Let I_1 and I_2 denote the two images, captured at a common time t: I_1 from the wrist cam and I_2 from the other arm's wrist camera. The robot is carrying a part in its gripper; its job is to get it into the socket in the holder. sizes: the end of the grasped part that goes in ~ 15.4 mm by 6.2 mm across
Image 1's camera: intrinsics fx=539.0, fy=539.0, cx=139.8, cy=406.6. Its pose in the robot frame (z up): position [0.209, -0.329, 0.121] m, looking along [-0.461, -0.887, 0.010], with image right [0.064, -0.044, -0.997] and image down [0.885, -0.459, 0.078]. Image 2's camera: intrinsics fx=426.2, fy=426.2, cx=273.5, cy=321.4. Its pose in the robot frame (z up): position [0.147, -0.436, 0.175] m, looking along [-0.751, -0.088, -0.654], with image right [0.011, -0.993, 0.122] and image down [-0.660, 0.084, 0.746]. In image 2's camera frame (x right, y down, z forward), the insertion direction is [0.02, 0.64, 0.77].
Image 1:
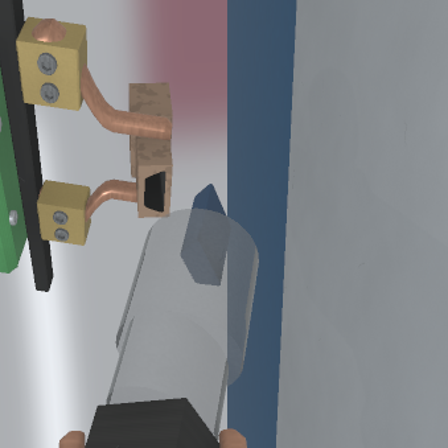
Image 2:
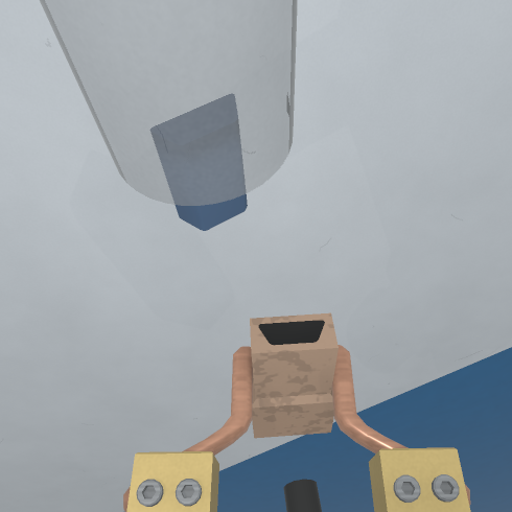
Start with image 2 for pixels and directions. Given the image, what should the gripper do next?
Tilt the part's tail end 15° to the far side, pivoting on its tip. Roll it 28° clockwise, as seen from its tail end. Move the part 14.5 mm right and 13.7 mm to the near side. Then push it straight in.
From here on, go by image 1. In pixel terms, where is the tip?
[211, 208]
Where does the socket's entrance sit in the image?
[154, 192]
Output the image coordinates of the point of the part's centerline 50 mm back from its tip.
[178, 356]
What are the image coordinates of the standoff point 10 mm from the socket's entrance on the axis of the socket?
[156, 214]
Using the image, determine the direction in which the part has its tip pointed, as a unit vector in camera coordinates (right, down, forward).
[0.21, -0.84, 0.49]
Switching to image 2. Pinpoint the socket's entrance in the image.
[292, 332]
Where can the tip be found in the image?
[218, 211]
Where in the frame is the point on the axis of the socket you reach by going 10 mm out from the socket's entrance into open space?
[293, 303]
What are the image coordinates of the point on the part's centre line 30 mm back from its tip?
[191, 72]
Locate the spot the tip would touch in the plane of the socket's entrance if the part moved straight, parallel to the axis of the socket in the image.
[230, 293]
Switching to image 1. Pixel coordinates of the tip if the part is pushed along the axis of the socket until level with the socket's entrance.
[202, 150]
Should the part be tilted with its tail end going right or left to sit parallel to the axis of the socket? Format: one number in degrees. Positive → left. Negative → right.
-14
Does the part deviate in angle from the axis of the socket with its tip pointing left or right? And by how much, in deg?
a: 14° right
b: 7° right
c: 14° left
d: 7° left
a
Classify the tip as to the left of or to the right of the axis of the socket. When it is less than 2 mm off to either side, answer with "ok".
Right
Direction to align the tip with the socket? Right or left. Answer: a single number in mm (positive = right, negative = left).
-15.9
